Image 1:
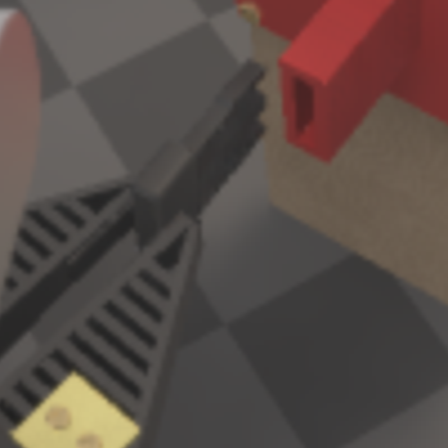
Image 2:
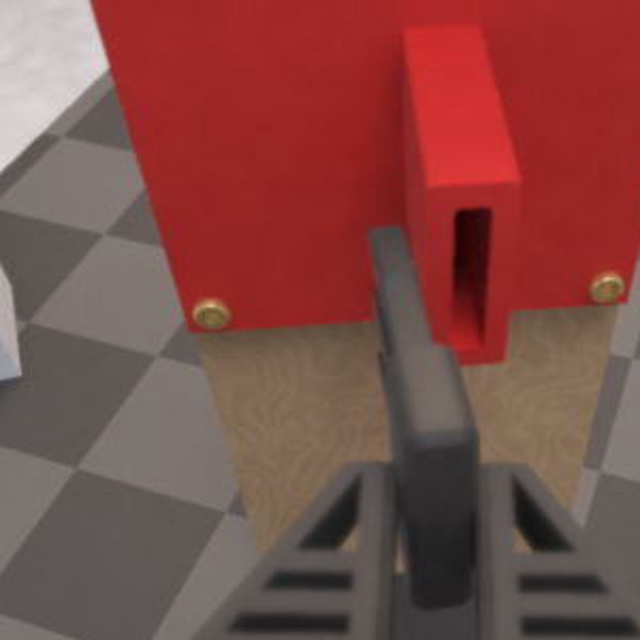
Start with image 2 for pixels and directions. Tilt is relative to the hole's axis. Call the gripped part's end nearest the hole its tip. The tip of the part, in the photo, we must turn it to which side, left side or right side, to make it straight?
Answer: right

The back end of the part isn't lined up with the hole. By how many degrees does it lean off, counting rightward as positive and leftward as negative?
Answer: +4°

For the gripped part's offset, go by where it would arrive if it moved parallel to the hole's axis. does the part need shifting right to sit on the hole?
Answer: yes

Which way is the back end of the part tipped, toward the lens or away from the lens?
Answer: Toward the lens

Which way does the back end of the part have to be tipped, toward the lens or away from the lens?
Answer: Away from the lens

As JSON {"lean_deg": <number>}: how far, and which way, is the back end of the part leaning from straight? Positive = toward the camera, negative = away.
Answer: {"lean_deg": 6}
